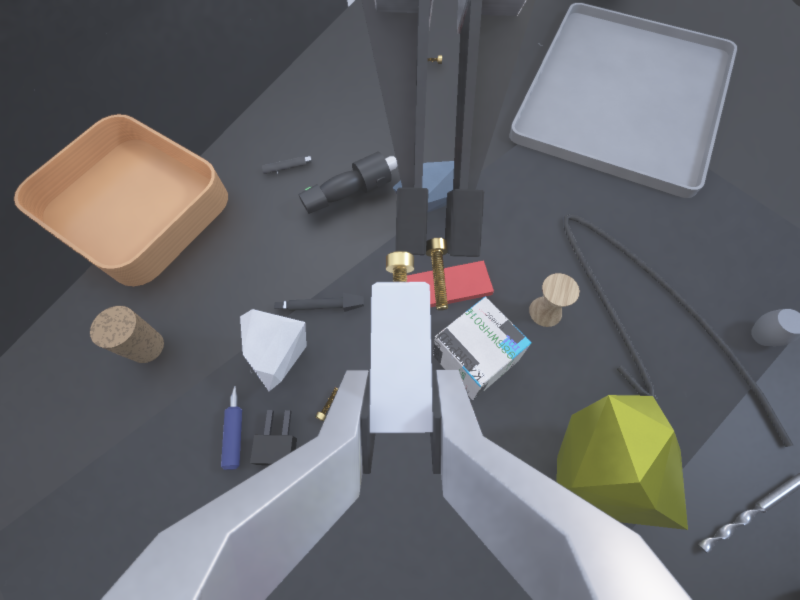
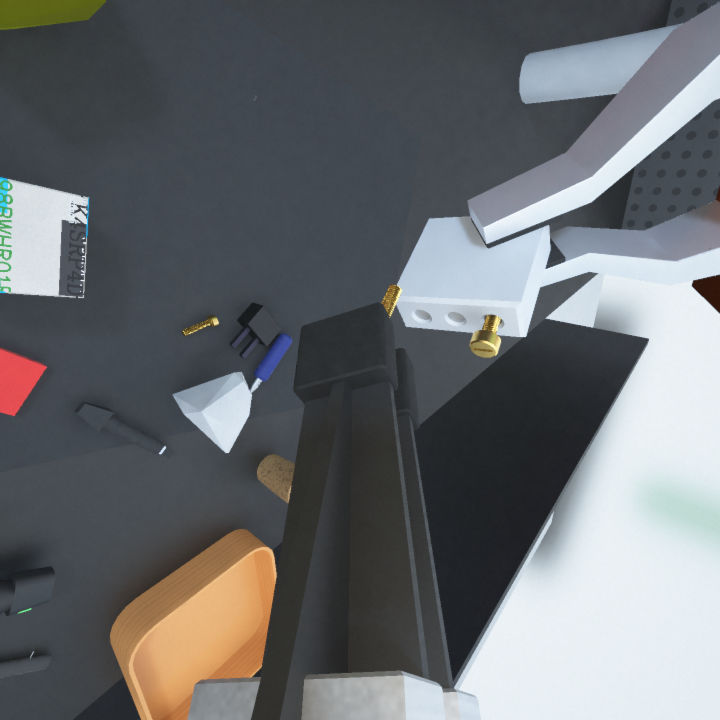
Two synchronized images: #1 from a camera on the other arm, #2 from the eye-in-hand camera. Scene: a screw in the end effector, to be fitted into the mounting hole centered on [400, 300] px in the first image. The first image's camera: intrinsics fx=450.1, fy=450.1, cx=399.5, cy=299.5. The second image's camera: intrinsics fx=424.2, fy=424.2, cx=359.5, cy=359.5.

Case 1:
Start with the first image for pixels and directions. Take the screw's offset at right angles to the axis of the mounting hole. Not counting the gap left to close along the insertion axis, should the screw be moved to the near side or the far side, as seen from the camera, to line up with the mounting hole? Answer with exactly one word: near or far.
near
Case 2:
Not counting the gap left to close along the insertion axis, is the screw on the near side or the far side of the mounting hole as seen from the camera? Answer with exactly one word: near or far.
far
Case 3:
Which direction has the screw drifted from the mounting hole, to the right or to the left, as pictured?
It has drifted to the right.
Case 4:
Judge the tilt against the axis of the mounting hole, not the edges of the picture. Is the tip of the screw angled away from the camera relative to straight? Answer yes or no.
no
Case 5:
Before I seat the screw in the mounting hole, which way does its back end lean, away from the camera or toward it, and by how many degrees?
Away from the camera, by 2 degrees.
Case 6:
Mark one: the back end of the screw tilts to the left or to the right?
left
